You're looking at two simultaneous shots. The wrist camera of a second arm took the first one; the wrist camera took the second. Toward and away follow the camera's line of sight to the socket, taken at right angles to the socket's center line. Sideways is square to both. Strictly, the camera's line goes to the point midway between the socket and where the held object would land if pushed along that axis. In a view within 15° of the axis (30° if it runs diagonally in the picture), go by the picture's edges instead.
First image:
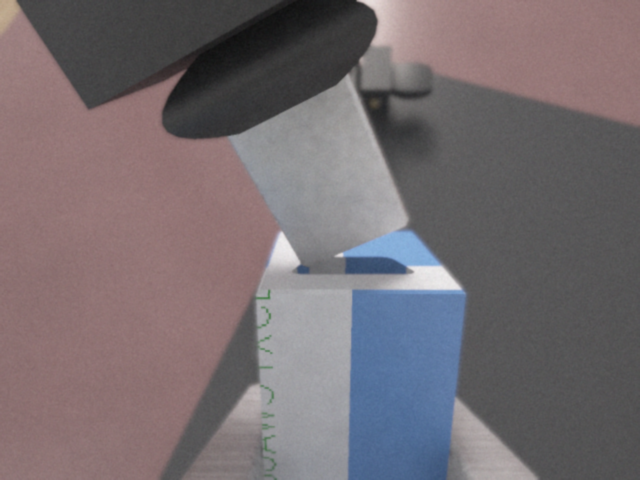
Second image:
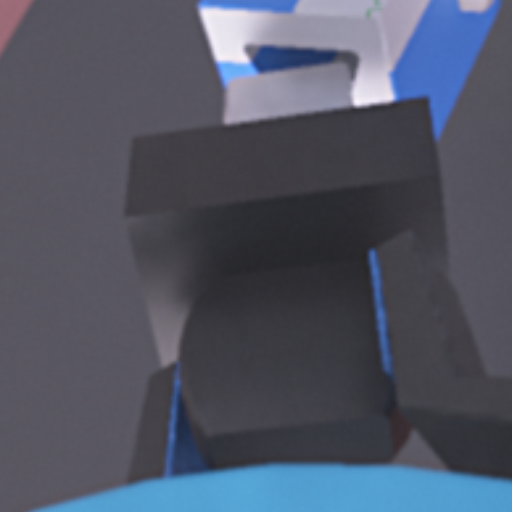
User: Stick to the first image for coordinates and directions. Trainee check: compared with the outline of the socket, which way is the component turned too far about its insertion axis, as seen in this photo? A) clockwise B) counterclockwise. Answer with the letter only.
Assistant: A

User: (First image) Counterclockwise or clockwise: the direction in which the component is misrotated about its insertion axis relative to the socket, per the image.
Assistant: clockwise

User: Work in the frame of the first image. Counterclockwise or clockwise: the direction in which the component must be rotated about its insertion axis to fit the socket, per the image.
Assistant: counterclockwise

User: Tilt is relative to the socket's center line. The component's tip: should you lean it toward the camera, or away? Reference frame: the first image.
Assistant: toward

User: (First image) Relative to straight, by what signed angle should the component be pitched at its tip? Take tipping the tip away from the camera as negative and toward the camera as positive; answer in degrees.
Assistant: +15°

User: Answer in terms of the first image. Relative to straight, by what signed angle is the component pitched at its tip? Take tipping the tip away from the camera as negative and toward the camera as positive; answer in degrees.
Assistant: -15°

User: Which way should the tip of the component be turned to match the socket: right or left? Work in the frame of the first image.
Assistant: Left

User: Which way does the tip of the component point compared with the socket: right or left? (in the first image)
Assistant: Right
